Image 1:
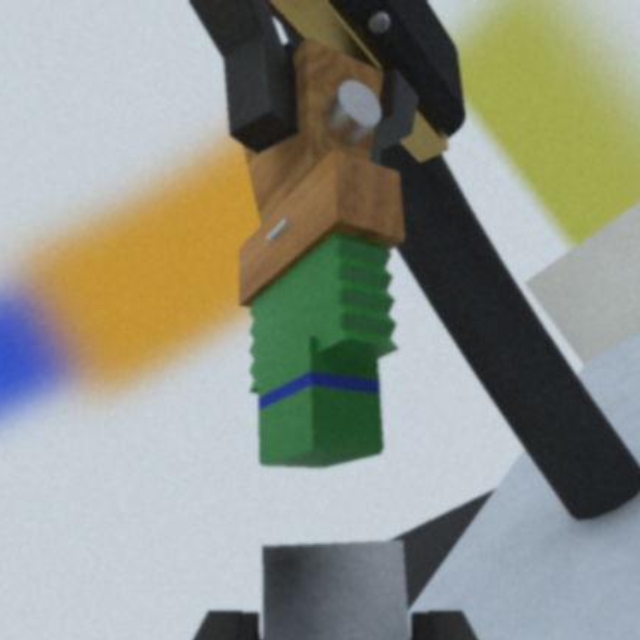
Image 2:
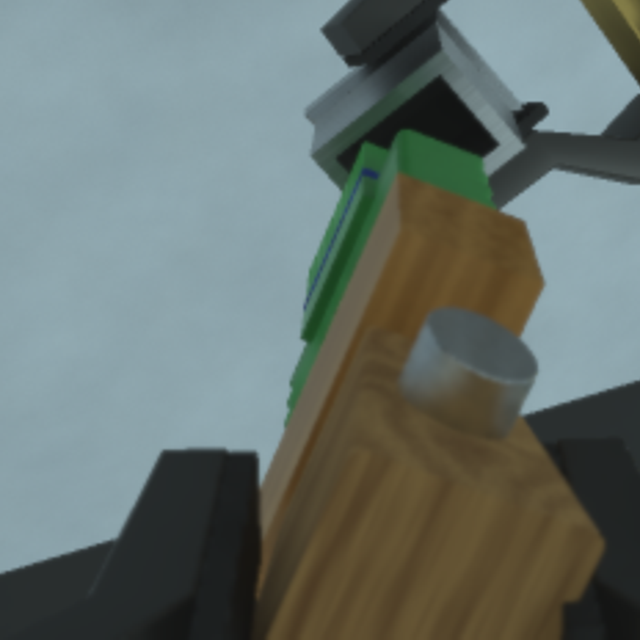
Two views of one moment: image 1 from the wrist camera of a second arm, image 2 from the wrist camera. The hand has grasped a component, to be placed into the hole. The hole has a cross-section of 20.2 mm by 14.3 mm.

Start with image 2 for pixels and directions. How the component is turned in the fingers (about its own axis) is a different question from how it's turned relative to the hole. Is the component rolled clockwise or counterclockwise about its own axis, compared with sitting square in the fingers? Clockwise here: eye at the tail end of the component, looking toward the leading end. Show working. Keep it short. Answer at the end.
Across its leading end, its midline runs from [339, 204] to [429, 238]
Square in the fingers, that would run from [335, 222] to [433, 220]
So it's rolled about 23° clockwise
=> Clockwise

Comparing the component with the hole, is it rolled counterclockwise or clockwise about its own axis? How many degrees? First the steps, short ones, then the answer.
Across its leading end, its midline runs from [339, 204] to [429, 238]
Matched to the hole, that would run from [353, 186] to [415, 256]
So it's rolled about 28° counterclockwise
=> 28° counterclockwise

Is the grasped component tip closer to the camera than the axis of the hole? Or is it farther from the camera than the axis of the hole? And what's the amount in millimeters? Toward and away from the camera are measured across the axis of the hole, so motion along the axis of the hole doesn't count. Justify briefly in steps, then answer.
Image 2: leading end at [384, 221], hole at [417, 151]
Image 1: leading end at [318, 460], hole at [327, 543]
Let g be the gap along the axis, d the offset away from image 2's camera, and s the offset to the right in image 2
s ≈ -5.3 mm
In image 2 it looks 9.0 mm out along the axis: 0.35 g + 0.94 d + 0.04 s = 9.0
In image 1 it looks 14.1 mm out along the axis: 1.0 g = 14.1
Solving: g = 14.1 mm, d = 4.6 mm
=> 4.6 mm farther

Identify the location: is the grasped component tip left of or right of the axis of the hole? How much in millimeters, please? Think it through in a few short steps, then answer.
Leading end at [384, 221], hole at [417, 151]
Gap along the axis ≈ 14.1 mm
Pushed straight in, it lands at [384, 182]
Its miss has a component of 35.4 px left
Scale that way ≈ 6.71 px/mm
Offset = 35.4 / 6.71 = 5.3 mm
=> 5.3 mm left
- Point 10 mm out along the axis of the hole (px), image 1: [325, 479]
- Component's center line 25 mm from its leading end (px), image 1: [314, 328]
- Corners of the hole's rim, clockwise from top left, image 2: [334, 158], [439, 73], [500, 145], [396, 227]
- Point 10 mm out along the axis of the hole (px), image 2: [420, 176]
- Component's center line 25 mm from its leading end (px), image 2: [385, 311]
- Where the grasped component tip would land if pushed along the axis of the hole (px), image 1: [321, 543]

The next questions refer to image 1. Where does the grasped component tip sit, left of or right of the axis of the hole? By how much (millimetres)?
1.0 mm left

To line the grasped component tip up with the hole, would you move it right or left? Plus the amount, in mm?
1.0 mm right
